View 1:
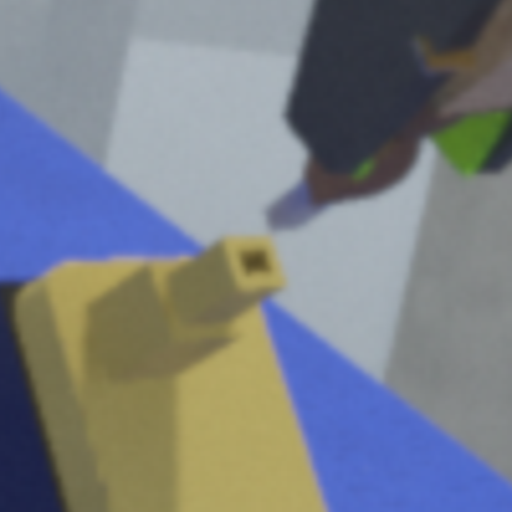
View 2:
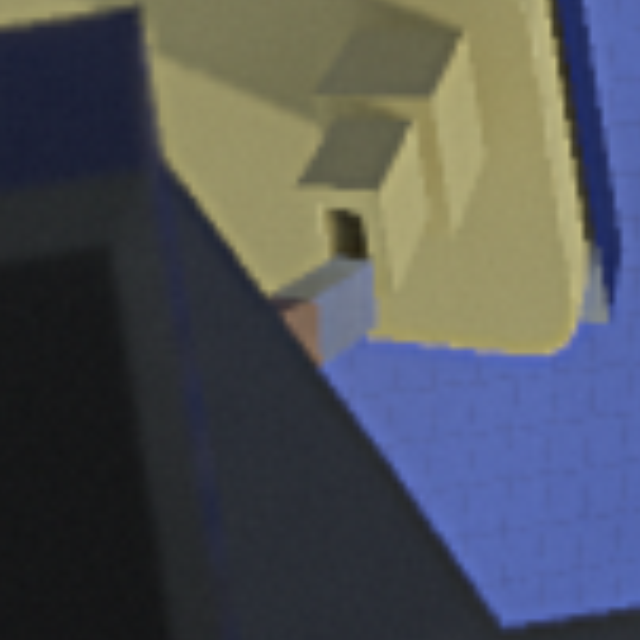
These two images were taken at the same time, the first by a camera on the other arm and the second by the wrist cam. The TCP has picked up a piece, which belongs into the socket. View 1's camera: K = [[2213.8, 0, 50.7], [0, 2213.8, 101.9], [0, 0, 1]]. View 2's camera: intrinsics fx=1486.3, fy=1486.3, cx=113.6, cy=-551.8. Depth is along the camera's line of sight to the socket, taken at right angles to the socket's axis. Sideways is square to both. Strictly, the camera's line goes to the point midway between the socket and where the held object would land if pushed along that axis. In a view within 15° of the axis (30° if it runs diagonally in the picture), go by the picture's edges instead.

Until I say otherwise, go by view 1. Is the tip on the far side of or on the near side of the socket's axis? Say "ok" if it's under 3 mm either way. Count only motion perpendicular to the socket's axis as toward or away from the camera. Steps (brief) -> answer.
View 1: tip at (281, 219), socket at (255, 261)
View 2: tip at (357, 290), socket at (344, 240)
Let g be the gap along the axis, d the offset away from view 1's camera, and s the offset downward in view 1
s ≈ -2.7 mm
In view 1 it looks 5.8 mm out along the axis: 0.74 g + 0.67 d = 5.8
In view 2 it looks 2.5 mm across the axis (right is positive): 0.82 d - 0.58 s = 2.5
Solving: g = 6.8 mm, d = 1.1 mm
Answer: ok
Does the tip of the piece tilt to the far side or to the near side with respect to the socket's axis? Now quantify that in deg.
Far side, 18°
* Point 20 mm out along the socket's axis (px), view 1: (354, 197)
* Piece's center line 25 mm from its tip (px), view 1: (366, 155)
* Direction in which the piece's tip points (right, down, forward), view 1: [-0.32, 0.36, 0.88]
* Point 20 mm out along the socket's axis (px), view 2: (269, 390)
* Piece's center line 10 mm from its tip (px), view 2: (306, 323)
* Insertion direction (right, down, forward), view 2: [0.41, -0.06, 0.91]
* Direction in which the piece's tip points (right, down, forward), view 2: [0.52, 0.23, 0.83]
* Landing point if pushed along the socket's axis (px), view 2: (378, 244)
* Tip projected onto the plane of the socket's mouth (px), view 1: (249, 240)
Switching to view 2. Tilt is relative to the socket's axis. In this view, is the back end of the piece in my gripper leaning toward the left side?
Yes
